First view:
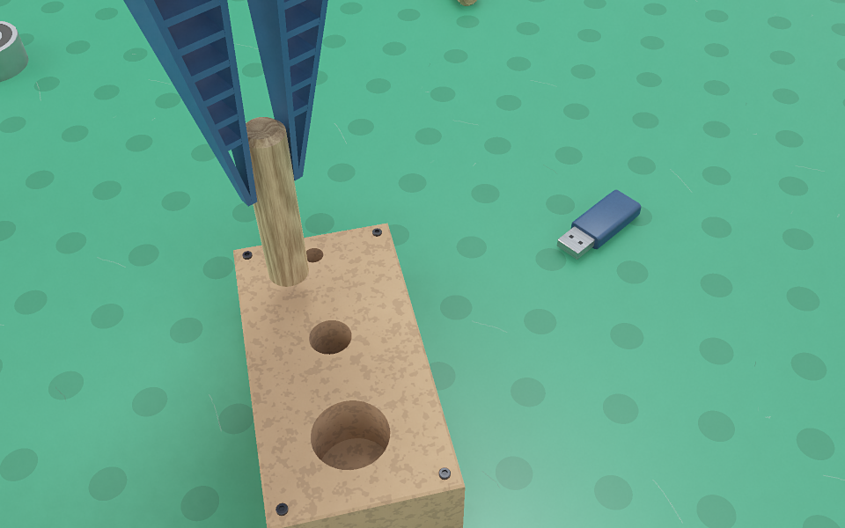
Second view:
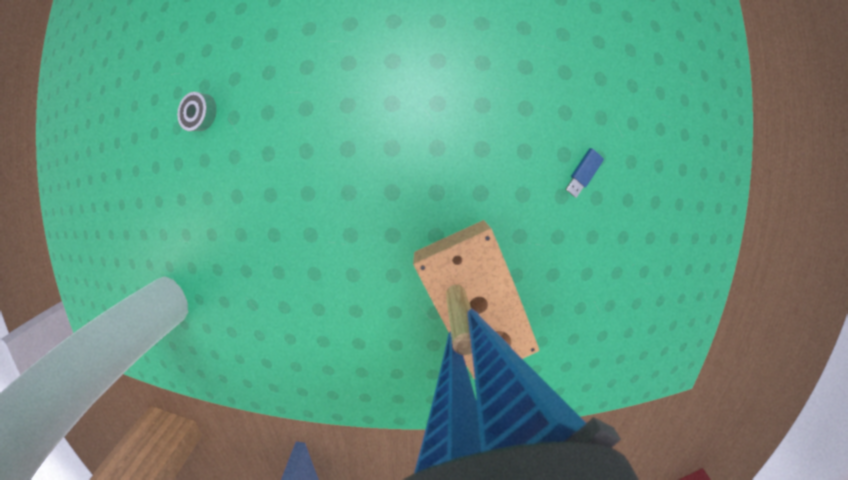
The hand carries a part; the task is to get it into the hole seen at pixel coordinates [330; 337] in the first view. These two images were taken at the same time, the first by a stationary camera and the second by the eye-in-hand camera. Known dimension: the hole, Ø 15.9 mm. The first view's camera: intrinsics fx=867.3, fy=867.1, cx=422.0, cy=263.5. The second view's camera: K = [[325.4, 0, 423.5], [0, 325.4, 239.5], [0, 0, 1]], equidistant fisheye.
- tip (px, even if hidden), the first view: (289, 274)
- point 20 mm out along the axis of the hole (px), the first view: (325, 302)
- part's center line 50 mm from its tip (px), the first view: (270, 176)
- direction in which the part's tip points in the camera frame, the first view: [0.01, 0.67, 0.74]
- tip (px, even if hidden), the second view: (455, 292)
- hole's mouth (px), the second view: (478, 305)
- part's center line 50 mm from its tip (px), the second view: (463, 327)
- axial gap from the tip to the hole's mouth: 11.7 mm
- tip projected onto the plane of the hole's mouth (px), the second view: (454, 286)
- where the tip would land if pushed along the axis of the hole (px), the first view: (293, 294)
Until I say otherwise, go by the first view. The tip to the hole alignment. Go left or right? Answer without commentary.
right
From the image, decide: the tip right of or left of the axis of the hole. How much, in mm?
left, 11.1 mm
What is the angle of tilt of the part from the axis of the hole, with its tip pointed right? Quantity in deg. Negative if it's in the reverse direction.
0
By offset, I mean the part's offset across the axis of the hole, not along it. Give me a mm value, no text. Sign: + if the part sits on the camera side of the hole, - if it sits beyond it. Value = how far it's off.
-23.6
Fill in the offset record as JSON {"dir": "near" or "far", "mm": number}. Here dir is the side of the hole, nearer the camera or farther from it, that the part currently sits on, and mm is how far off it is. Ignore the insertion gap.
{"dir": "far", "mm": 23.6}
